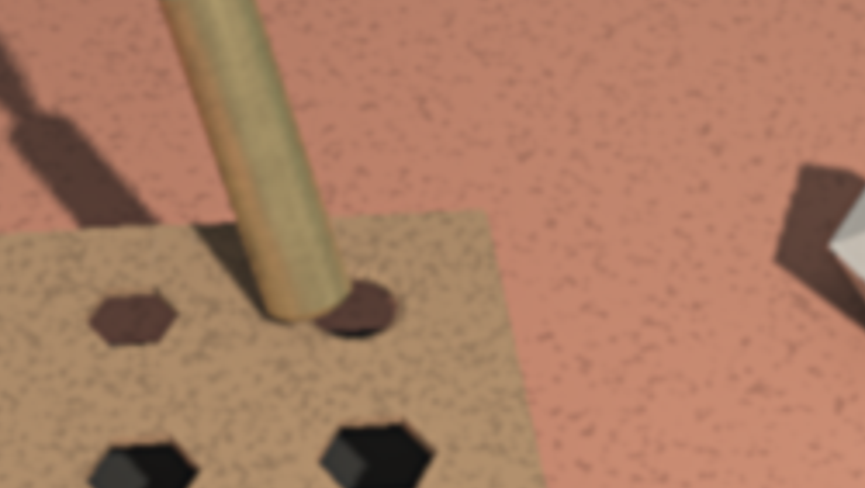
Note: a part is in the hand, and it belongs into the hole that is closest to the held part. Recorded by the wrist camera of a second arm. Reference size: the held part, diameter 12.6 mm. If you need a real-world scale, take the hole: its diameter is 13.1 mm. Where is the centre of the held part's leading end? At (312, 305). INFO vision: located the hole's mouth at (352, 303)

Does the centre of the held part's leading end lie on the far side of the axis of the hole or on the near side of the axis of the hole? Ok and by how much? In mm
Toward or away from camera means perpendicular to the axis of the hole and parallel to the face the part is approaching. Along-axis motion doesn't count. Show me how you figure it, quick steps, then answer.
Leading end at (312, 305), hole at (352, 303)
Gap along the axis ≈ 3.5 mm
Pushed straight in, it lands at (313, 323)
Its miss has a component of 20.5 px to the near side
Scale that way ≈ 4.86 px/mm
Offset = 20.5 / 4.86 = 4.2 mm
Answer: Near side, 4.2 mm
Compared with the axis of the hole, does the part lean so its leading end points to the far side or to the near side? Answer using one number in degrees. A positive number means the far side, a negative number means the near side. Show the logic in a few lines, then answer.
If it were straight, the part would be seen about 46° from end-on
It's seen about 71° from end-on
Its tail end leans 71 - 46 = 25° to the far side, so its leading end points to the near side
Answer: -25
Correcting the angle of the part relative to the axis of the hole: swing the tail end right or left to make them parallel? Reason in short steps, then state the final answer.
Leading end at (312, 305)
30 mm back along its center line: (244, 107)
If it were straight, that would be at (309, 143)
The difference has a component of 66.6 px left
At about 7.52 px/mm, that's 66.6 / 7.52 = 8.9 mm
Its tail end leans asin(8.9 / 30) = 17° that way, so its leading end points right
Answer: Right
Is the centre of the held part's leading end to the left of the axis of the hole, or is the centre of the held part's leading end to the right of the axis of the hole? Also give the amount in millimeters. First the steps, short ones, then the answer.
Leading end at (312, 305), hole at (352, 303)
Gap along the axis ≈ 3.5 mm
Pushed straight in, it lands at (313, 323)
Its miss has a component of 39.7 px left
Scale that way ≈ 6.91 px/mm
Offset = 39.7 / 6.91 = 5.7 mm
Answer: Left, 5.7 mm
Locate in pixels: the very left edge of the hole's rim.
(307, 302)
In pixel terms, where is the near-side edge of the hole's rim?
(353, 334)
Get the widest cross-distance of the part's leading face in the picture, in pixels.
70 px
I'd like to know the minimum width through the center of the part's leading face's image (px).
23 px
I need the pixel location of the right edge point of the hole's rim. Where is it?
(397, 303)
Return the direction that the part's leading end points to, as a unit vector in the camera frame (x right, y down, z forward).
[0.24, 0.84, 0.48]
